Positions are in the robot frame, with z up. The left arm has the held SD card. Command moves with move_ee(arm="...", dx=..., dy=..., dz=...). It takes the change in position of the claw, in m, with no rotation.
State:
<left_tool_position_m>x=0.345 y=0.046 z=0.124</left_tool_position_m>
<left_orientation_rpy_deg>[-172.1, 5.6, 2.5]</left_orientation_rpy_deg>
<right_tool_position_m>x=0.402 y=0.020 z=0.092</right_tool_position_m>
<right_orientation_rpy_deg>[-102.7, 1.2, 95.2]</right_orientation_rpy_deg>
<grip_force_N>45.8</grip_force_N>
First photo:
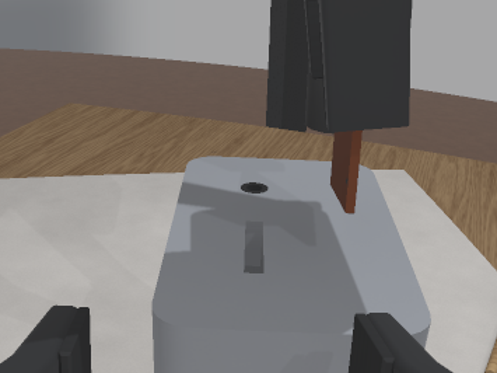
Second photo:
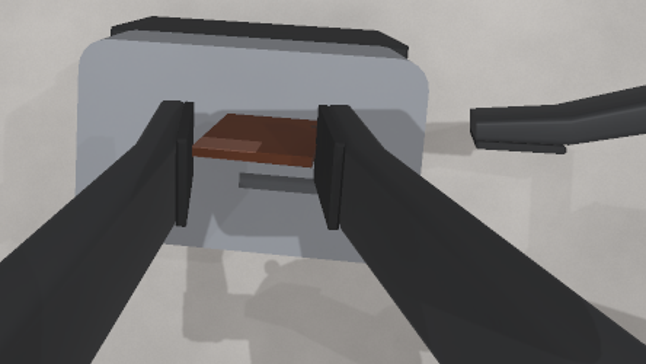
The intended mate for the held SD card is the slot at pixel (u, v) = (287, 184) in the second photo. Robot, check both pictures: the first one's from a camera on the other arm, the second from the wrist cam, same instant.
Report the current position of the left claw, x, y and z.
x=0.345 y=0.046 z=0.124
